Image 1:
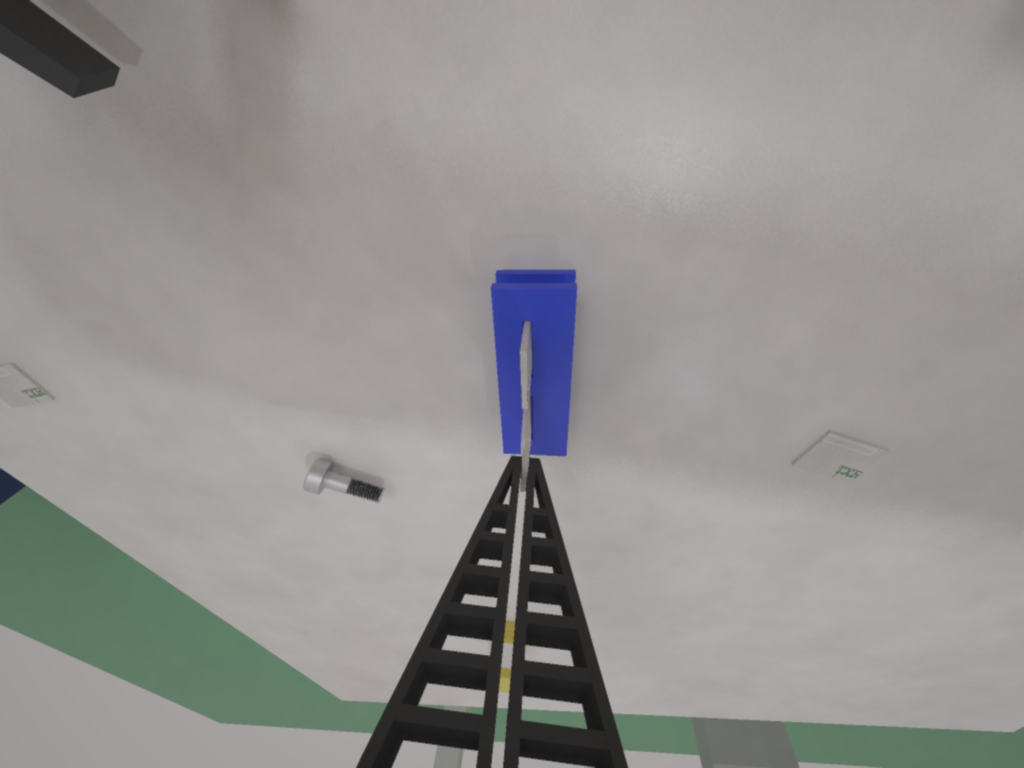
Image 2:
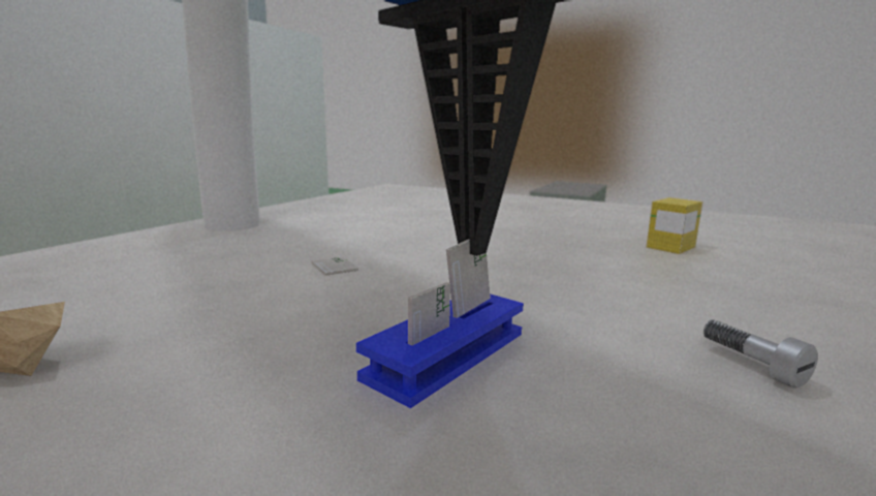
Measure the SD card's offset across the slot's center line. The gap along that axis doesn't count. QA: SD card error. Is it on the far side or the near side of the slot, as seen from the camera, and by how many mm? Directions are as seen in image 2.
Near side, 5 mm
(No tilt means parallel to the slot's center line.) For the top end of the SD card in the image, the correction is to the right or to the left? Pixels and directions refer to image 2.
right
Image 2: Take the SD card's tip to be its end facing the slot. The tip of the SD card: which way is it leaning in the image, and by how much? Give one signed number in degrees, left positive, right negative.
-7°
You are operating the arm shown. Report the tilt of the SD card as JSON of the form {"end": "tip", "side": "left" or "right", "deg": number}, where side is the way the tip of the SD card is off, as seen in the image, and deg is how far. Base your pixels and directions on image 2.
{"end": "tip", "side": "right", "deg": 7}
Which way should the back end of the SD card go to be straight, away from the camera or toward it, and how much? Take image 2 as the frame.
Away from the camera, 4 degrees.
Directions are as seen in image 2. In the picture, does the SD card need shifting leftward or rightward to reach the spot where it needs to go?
It needs shifting rightward.
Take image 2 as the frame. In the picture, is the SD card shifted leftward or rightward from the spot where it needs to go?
It's shifted leftward.
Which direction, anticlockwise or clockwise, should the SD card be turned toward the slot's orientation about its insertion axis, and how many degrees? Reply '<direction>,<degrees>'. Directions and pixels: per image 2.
anticlockwise,5
